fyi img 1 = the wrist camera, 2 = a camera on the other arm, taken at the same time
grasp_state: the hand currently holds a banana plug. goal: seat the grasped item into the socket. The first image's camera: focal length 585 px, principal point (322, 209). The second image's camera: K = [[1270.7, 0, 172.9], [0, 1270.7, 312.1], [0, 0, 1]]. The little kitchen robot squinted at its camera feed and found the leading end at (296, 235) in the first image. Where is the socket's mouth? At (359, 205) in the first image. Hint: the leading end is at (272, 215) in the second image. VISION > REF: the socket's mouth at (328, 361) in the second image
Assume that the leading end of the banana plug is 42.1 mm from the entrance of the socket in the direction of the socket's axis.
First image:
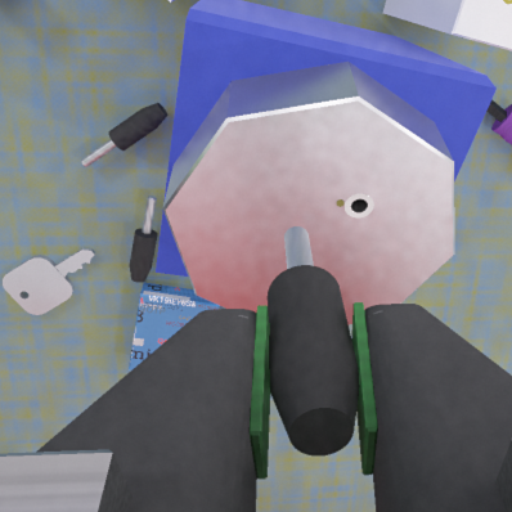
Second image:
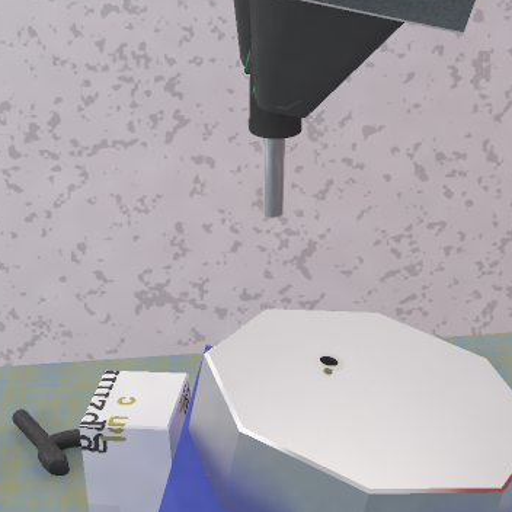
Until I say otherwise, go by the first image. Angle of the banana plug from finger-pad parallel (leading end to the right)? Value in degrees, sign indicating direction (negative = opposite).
-4
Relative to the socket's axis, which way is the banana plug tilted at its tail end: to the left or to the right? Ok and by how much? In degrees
3° right
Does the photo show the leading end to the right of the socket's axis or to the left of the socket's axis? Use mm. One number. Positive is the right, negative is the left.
-13.3
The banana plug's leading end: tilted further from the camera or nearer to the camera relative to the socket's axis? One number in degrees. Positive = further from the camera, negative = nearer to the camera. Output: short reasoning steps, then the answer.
Leading end at (296, 235)
30 mm back along its center line: (311, 353)
If it were straight, that would be at (305, 385)
The difference has a component of 27.6 px nearer to the camera
At about 5.37 px/mm, that's 27.6 / 5.37 = 5.1 mm
Its tail end leans asin(5.1 / 30) = 10° that way, so its leading end points further from the camera
=> 10
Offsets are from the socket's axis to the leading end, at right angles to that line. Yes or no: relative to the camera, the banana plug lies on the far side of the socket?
No
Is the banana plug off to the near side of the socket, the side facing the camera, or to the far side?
near
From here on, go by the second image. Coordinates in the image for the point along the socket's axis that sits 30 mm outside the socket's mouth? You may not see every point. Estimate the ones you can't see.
(359, 245)
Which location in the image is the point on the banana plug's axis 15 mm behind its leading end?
(274, 144)
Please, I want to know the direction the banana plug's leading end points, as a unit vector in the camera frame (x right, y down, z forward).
[0.01, 0.88, 0.47]
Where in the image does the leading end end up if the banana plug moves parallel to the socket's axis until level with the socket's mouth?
(232, 391)
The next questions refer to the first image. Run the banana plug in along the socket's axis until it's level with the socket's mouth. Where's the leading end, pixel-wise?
(289, 118)
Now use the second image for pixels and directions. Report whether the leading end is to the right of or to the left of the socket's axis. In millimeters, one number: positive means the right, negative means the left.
-19.0
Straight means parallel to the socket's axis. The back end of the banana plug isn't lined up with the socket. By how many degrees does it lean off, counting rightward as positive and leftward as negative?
-10°
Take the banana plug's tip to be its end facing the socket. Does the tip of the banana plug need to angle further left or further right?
Further left
